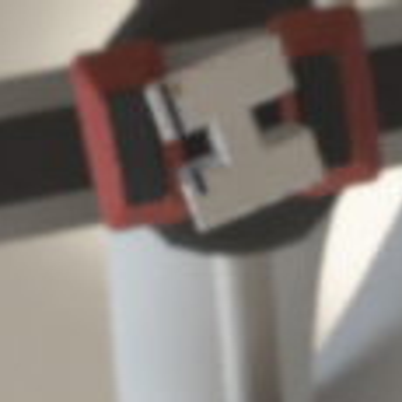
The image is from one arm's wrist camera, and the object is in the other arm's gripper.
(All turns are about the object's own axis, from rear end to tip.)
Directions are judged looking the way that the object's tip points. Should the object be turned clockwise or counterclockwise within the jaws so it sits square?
Counterclockwise
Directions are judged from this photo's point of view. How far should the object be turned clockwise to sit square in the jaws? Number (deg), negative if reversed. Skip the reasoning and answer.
+11
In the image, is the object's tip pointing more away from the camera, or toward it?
Toward
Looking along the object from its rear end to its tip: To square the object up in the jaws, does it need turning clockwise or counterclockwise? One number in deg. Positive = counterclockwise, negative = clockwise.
+11
